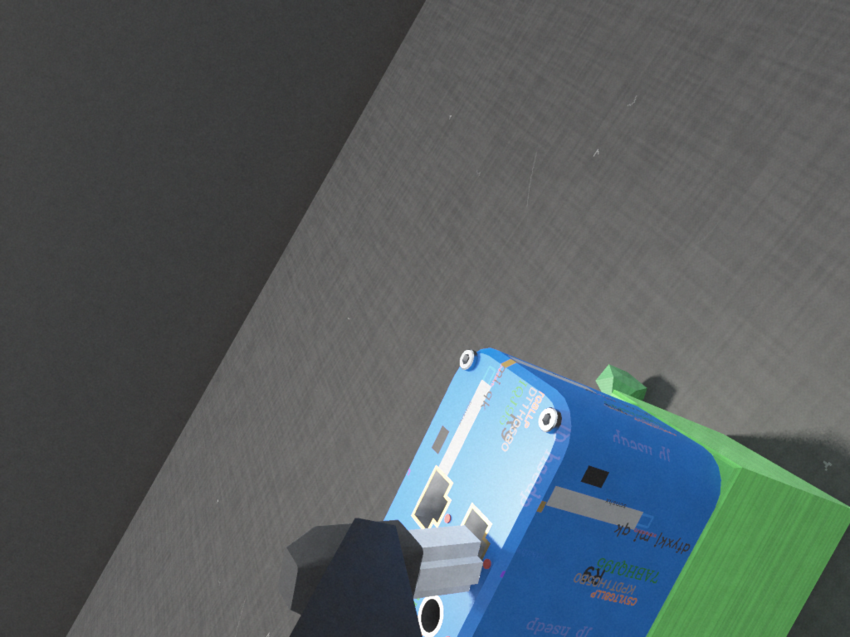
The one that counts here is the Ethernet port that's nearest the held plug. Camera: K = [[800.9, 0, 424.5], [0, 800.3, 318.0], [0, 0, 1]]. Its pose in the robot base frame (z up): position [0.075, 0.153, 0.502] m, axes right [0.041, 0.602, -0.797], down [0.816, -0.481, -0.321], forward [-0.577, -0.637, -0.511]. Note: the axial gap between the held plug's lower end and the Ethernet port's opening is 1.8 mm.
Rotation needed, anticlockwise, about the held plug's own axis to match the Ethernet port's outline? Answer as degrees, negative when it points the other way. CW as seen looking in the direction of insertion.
-1
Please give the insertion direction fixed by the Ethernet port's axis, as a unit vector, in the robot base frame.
[0.00, 0.00, -1.00]
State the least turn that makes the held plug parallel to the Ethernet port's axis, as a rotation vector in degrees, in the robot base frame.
[-10, -12, 0]
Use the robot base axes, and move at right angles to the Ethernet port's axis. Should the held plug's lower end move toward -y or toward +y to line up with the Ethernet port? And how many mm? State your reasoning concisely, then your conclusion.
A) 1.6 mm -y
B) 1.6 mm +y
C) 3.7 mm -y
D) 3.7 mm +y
Move toward the bottom of the picture ≈ -3.3 mm, along [0.91, -0.41, 0.00]
Move away from the viewer ≈ 3.2 mm, along [-0.41, -0.91, 0.00]
y: -3.3 × -0.41 + 3.2 × -0.91 = -1.6 mm
Answer: A
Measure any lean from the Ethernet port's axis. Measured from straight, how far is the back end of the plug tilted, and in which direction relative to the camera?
4°, away from the camera
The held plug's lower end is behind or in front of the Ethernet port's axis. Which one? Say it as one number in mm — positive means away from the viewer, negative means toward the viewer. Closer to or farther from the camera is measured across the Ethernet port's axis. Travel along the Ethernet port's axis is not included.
-3.2
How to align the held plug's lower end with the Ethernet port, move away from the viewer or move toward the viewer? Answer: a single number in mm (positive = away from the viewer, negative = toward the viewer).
+3.2
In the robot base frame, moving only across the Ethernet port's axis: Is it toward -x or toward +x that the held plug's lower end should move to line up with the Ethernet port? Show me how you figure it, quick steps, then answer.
Move toward the bottom of the picture ≈ -3.3 mm, along [0.91, -0.41, 0.00]
Move away from the viewer ≈ 3.2 mm, along [-0.41, -0.91, 0.00]
x: -3.3 × 0.91 + 3.2 × -0.41 = -4.3 mm
Answer: -x
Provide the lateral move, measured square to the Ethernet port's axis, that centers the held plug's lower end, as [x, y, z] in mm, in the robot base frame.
[-4.3, -1.5, 0.0]
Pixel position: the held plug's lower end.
(467, 557)
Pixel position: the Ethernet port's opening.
(467, 541)
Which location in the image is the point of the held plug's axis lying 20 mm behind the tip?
(382, 567)
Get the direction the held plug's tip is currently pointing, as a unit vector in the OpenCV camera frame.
[0.86, 0.06, 0.50]
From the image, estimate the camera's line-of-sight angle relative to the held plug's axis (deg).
57 degrees
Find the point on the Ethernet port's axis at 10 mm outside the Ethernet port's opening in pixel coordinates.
(430, 532)
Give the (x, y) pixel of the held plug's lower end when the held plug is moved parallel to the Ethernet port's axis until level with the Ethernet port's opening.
(474, 559)
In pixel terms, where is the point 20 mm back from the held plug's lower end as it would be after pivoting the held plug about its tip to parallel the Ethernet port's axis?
(388, 540)
